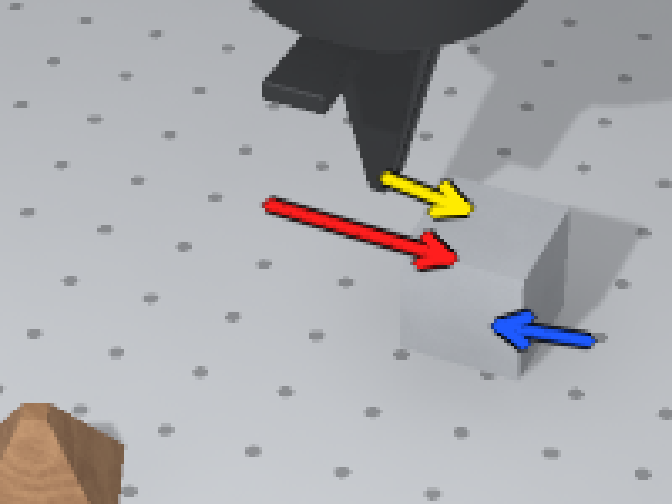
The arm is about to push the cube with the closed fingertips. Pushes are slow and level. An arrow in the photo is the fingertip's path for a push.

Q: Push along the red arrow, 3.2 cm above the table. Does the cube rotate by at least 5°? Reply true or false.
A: true
